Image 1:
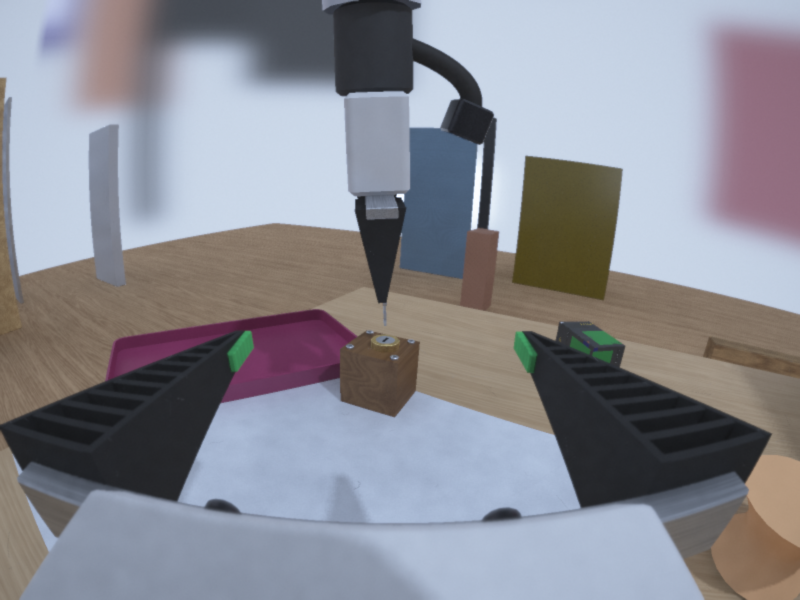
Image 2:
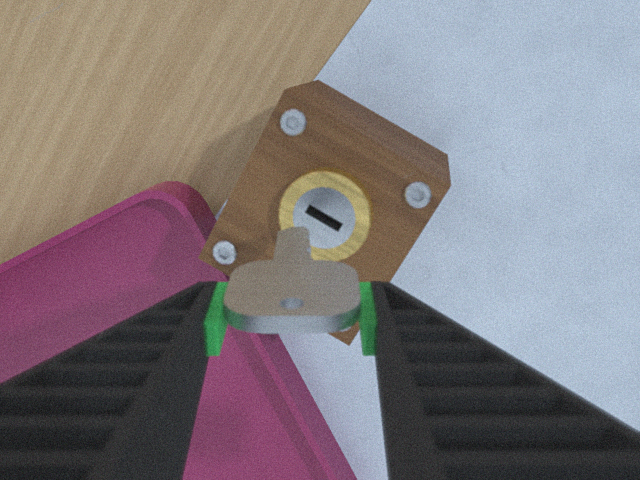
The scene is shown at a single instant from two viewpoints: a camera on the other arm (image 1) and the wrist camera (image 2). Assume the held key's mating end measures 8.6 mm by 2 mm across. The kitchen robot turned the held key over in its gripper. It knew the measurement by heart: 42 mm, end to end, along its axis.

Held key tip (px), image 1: (385, 325)
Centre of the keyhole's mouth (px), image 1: (385, 339)
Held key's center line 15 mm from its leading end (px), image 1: (384, 307)
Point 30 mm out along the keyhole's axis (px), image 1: (387, 302)
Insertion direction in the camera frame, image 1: [-0.05, 0.95, 0.32]
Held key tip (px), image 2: (298, 230)
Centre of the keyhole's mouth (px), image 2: (323, 218)
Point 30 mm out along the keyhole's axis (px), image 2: (298, 257)
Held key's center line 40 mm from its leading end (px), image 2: (291, 317)
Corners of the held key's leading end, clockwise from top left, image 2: (292, 226), (304, 226), (304, 235), (292, 235)
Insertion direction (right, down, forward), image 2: [0.16, -0.27, 0.95]
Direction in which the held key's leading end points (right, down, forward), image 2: [0.00, -0.36, 0.93]
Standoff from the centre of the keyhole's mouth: 10.7 mm
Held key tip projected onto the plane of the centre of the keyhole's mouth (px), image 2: (307, 218)
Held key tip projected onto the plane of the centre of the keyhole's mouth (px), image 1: (384, 337)

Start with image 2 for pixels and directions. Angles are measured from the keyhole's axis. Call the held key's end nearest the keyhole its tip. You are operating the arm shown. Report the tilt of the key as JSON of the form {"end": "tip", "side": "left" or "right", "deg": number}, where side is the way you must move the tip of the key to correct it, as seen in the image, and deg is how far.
{"end": "tip", "side": "right", "deg": 9}

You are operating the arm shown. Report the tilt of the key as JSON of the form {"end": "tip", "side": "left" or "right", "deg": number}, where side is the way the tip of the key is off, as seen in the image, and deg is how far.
{"end": "tip", "side": "left", "deg": 9}

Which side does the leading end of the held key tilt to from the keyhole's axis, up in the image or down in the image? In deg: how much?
Up, 5 deg

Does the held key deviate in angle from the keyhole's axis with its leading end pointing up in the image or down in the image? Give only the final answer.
Up

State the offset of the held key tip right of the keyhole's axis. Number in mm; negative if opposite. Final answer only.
-3.8

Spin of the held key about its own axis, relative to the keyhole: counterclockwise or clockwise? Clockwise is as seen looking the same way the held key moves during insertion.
Counterclockwise

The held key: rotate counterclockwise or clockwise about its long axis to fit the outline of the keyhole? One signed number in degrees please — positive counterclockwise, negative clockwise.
-28

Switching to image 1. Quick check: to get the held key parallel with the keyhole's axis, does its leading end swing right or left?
Left
